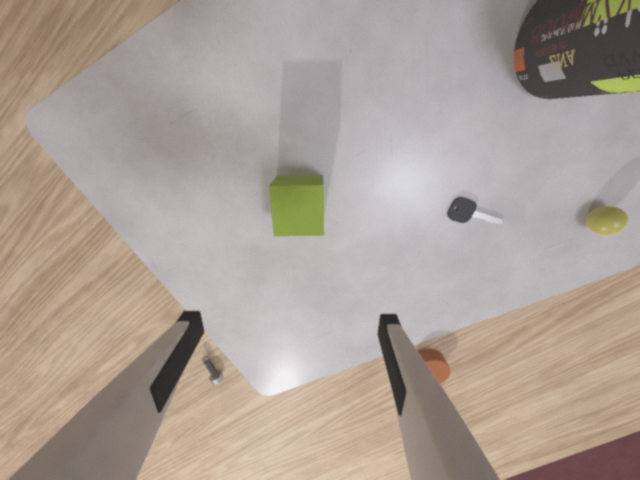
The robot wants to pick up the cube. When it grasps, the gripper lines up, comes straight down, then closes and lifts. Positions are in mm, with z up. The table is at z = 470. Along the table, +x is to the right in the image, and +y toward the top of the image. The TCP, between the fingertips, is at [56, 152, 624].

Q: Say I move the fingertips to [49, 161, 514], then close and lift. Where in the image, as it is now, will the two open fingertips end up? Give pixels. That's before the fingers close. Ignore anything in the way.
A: [250, 213] and [342, 214]

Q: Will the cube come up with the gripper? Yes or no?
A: No
